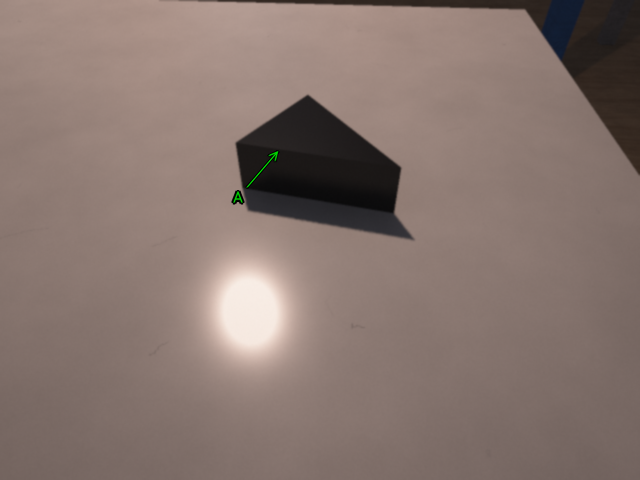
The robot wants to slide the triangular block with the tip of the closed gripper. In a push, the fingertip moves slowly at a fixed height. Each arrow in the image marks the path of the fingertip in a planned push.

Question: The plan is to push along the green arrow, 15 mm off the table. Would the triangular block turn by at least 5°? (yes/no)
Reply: yes
